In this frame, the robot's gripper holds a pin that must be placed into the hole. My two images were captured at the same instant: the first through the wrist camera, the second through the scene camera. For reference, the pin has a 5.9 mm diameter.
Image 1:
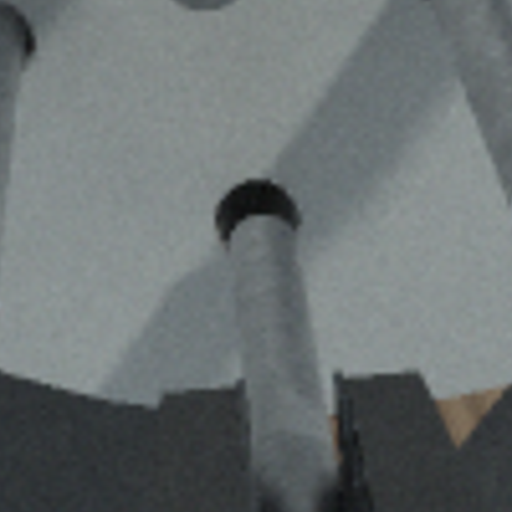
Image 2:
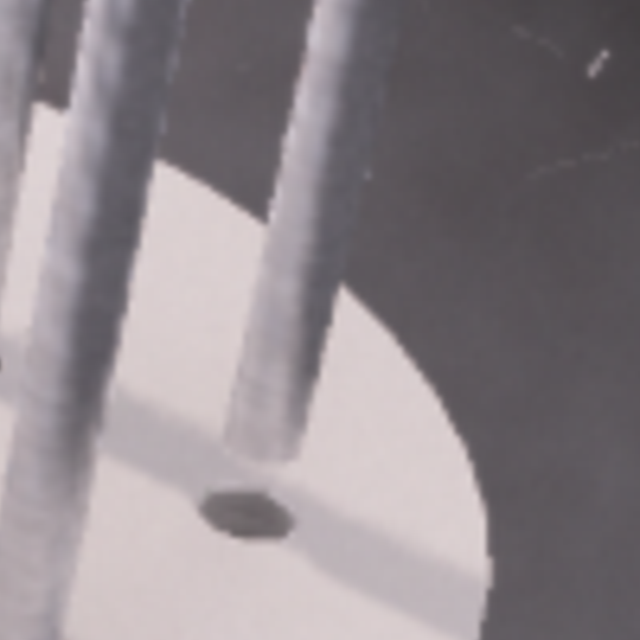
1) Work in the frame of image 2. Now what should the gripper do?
It's lined up and straight, so push it straight in.
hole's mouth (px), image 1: (257, 221)
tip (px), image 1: (263, 247)
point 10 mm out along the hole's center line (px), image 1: (263, 269)
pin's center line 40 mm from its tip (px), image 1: (296, 483)
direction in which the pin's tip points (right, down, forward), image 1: [-0.01, -0.23, 0.97]
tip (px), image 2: (261, 442)
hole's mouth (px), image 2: (247, 512)
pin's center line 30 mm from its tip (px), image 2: (348, 59)
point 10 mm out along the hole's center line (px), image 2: (274, 394)
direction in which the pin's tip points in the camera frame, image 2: [-0.17, 0.77, 0.61]
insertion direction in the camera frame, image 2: [-0.17, 0.77, 0.61]
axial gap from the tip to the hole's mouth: 5.8 mm
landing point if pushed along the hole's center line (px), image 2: (246, 511)
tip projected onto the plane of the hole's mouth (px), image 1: (259, 220)

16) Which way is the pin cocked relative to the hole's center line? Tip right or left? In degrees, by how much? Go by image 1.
0°
